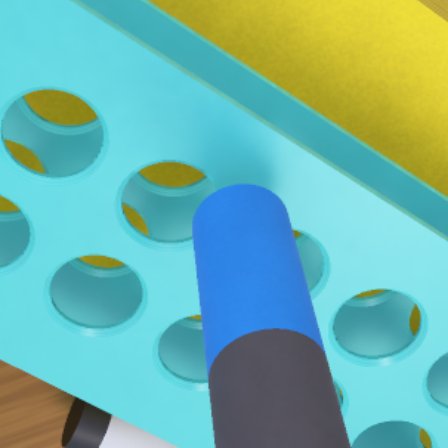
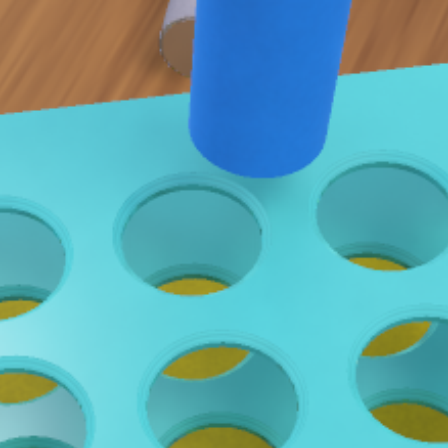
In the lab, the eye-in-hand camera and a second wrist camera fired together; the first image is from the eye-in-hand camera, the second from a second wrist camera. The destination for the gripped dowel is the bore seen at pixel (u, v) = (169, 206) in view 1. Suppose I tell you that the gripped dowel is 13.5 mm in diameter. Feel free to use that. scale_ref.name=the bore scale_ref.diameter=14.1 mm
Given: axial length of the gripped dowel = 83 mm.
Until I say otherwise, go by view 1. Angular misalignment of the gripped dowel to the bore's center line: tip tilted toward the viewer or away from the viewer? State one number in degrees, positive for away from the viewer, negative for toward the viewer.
0
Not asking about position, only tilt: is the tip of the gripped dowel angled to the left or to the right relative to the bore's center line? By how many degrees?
5° left
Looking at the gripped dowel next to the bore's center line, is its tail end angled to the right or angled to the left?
right
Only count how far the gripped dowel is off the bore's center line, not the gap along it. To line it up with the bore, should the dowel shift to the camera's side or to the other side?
the other side
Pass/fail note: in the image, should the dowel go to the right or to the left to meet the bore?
To the left
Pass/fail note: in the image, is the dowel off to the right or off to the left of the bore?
Off to the right
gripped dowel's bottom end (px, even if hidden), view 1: x=239, y=217
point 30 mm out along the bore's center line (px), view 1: x=159, y=350
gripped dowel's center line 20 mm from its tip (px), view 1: x=256, y=310
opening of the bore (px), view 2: x=191, y=233
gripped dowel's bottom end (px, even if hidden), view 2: x=255, y=142
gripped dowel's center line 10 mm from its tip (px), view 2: x=265, y=62
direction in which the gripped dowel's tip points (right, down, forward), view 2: [-0.05, 0.52, 0.85]
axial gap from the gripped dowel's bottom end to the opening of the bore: 4.4 mm
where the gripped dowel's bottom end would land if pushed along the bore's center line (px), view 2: x=254, y=173
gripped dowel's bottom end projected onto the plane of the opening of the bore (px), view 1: x=238, y=199
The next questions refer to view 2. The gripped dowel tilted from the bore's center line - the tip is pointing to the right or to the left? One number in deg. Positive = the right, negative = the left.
-3
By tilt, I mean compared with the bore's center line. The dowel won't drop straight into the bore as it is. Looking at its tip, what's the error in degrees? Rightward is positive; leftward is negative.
-3°
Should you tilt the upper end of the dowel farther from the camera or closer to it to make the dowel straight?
closer
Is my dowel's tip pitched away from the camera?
No.
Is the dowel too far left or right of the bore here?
right
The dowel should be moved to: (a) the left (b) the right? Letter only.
a
